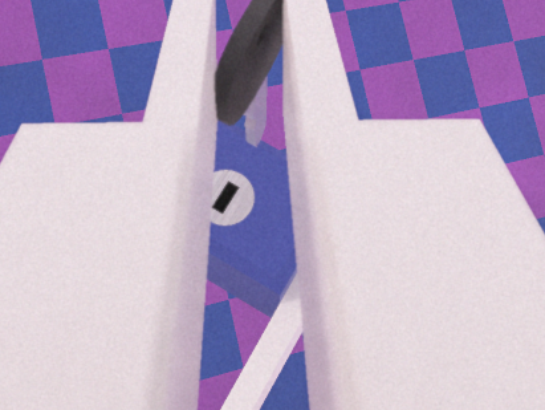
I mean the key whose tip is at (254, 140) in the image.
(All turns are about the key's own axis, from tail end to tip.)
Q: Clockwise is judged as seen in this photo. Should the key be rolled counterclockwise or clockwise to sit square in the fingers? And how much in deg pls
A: counterclockwise, 28.2°
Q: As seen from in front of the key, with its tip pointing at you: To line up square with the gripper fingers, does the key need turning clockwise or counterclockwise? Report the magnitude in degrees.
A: clockwise, 28.2°
